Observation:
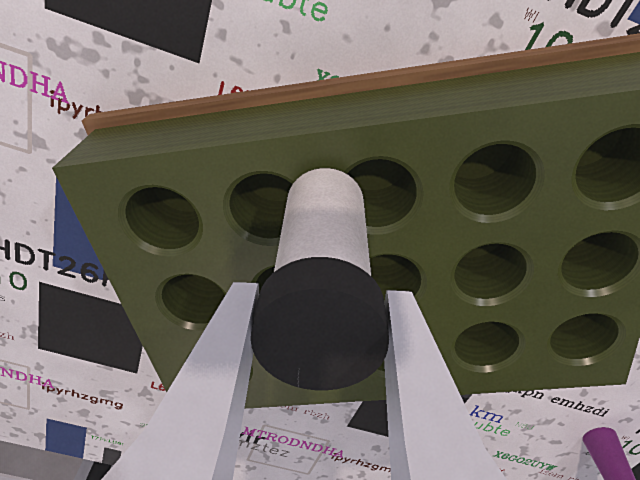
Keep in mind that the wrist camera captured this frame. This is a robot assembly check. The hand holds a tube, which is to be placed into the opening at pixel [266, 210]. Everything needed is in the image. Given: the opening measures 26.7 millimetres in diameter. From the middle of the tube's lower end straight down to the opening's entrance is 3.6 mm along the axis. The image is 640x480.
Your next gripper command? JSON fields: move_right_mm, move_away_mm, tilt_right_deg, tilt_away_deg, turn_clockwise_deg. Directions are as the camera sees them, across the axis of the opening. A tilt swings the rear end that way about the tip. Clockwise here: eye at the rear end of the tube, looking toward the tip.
{"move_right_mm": -19.6, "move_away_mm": 9.4, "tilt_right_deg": 0, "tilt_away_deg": 2, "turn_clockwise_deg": 0}
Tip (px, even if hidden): (325, 202)
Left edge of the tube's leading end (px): (291, 196)
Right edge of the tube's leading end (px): (358, 207)
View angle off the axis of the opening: 32 degrees
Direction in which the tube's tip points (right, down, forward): [0.03, -0.53, 0.84]
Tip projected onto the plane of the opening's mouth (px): (325, 196)
